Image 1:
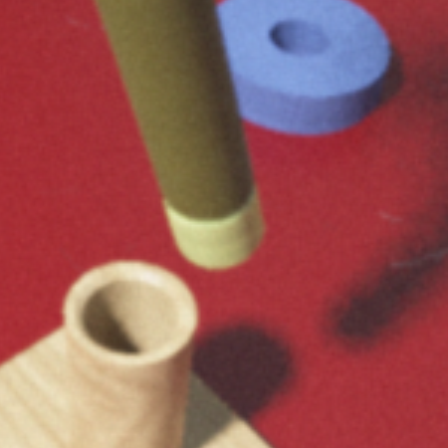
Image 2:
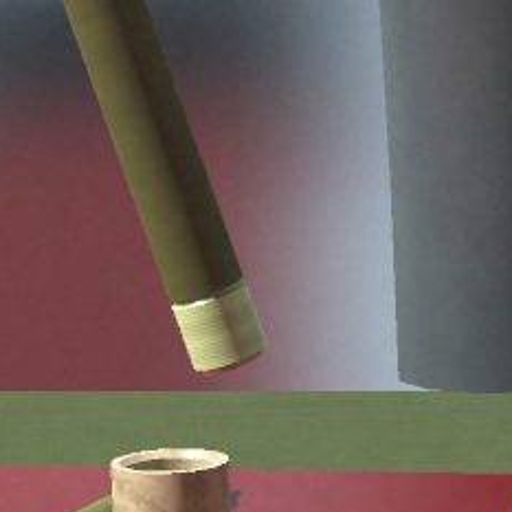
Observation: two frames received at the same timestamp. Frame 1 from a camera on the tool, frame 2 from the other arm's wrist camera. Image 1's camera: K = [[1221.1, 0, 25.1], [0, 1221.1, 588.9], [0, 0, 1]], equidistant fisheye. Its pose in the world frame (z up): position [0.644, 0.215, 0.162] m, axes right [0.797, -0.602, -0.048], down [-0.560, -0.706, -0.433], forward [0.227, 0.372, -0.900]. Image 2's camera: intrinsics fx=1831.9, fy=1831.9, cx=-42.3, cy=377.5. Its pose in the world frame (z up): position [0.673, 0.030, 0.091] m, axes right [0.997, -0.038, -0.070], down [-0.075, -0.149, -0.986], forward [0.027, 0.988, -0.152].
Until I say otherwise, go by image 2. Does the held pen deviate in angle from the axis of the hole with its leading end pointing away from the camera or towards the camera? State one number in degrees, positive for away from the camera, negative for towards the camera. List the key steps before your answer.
If it were straight, the held pen would be seen about 81° from end-on
It's seen about 79° from end-on
Its rear end leans 81 - 79 = 2° towards the camera, so its leading end points away from the camera
Answer: +2
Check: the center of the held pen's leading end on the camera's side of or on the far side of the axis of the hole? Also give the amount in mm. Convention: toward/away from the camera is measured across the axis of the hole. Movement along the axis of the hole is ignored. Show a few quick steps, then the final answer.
Image 2: leading end at x=232, y=362, hole at x=169, y=460
Image 1: leading end at x=220, y=233, hole at x=130, y=311
Let g be the gap along the axis, d the offset away from image 2's camera, and s the offset to the right in image 2
s ≈ 9.6 mm
In image 2 it looks 13.3 mm out along the axis: 0.98 g + 0.2 d = 13.3
In image 1 it looks 10.6 mm across the axis (right is positive): -0.53 d + 0.84 s = 10.6
Solving: g = 14.5 mm, d = -4.8 mm
Answer: Camera's side, 4.8 mm
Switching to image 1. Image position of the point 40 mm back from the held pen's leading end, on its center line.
x=162, y=18
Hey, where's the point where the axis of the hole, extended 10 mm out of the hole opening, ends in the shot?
x=132, y=261
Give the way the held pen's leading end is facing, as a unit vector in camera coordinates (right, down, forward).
[0.27, 0.25, 0.93]
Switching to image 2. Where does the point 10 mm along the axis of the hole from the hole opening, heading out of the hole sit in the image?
x=166, y=392
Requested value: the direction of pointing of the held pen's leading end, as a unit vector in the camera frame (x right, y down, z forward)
[0.35, 0.92, 0.15]
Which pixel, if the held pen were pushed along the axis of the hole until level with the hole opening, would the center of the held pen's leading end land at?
x=237, y=464
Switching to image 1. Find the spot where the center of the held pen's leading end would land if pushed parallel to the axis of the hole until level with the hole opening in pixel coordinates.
x=211, y=308
